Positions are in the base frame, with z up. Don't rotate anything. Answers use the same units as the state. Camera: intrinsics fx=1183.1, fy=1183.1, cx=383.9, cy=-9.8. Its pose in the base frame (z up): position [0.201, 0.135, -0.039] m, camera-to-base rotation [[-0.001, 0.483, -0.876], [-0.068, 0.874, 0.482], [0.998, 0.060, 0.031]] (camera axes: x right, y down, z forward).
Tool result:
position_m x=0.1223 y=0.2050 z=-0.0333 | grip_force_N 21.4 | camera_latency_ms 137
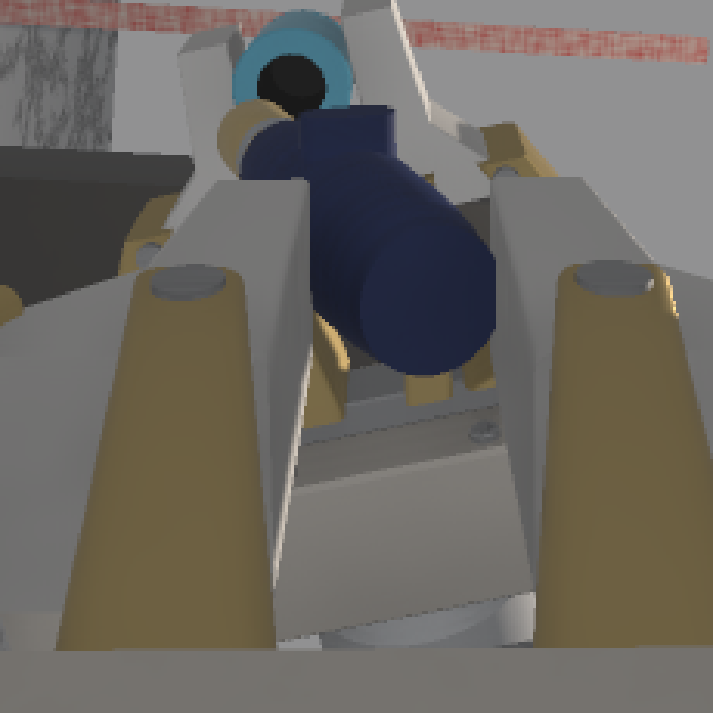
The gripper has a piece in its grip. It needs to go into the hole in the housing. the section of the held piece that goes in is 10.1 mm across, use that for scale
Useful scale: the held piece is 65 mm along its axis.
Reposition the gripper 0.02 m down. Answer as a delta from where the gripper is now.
x=0.0000 y=0.0000 z=-0.0200
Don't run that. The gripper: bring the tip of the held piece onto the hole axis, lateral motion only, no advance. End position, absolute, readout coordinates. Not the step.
x=0.1216 y=0.2032 z=-0.0307
